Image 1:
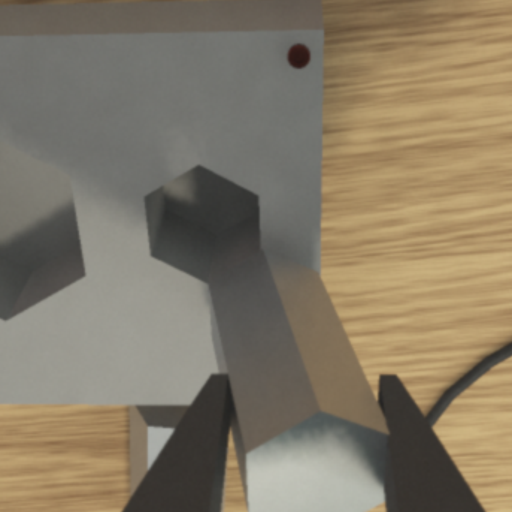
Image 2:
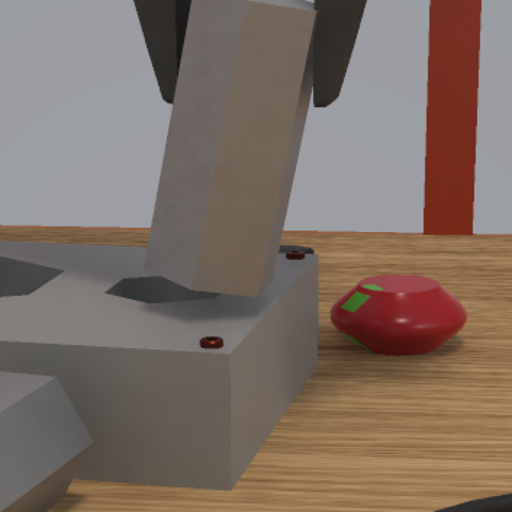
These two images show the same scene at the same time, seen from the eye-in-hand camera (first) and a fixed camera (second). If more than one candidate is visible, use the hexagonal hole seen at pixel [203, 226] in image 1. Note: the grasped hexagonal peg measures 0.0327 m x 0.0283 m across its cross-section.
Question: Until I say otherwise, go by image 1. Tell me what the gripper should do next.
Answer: Swing the grasped hexagonal peg's tail end 11° left and 2° away from the camera, pivoting on its tip. Shift the grasped hexagonal peg 18 mm left and 16 mm toward the camera. Then guide it straight in.
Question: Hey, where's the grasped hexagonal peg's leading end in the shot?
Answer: [264, 305]
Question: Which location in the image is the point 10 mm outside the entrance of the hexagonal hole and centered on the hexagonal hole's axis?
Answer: [199, 244]
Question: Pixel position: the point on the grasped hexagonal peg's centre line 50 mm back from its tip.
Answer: [302, 425]
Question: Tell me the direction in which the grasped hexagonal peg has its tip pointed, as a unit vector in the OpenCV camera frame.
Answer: [-0.15, -0.54, 0.83]
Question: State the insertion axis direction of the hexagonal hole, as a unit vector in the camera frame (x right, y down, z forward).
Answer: [0.05, -0.56, 0.83]
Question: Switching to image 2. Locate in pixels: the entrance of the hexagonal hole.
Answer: [168, 288]
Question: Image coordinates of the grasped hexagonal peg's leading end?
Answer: [208, 275]
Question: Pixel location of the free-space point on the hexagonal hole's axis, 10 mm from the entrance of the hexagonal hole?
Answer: [167, 249]
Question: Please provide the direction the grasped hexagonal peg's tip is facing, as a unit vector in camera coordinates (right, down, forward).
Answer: [-0.19, 0.92, 0.34]
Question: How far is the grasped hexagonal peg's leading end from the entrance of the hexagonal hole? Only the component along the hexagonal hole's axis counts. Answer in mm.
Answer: 8 mm
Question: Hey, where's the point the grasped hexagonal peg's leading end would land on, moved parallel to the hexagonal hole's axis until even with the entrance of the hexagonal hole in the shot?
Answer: [209, 308]
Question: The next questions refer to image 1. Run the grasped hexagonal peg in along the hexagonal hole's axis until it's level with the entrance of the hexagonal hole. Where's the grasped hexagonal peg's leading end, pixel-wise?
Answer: [265, 289]
